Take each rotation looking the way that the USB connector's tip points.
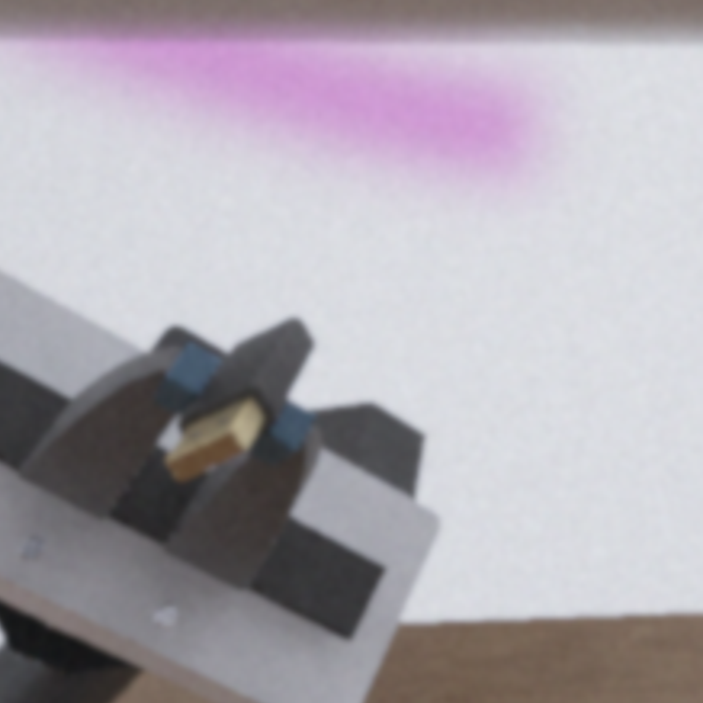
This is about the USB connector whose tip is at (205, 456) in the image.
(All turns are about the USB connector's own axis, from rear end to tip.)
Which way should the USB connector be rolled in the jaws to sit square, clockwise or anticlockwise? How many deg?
30° clockwise
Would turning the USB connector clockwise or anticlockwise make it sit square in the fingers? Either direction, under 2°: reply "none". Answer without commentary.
Clockwise
